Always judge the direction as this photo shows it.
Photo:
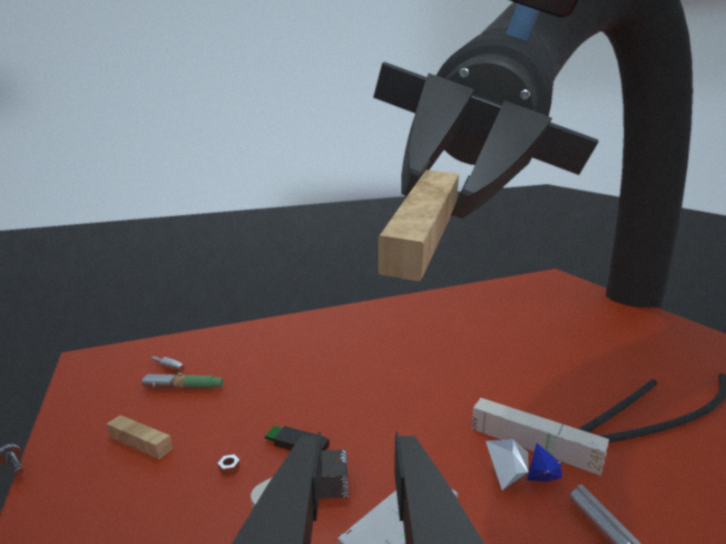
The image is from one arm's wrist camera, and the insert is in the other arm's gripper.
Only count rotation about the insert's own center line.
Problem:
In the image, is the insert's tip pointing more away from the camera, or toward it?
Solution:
toward
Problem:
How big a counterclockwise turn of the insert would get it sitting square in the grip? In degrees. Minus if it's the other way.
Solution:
-16.2
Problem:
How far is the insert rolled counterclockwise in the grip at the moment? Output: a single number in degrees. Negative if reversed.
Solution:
16.2
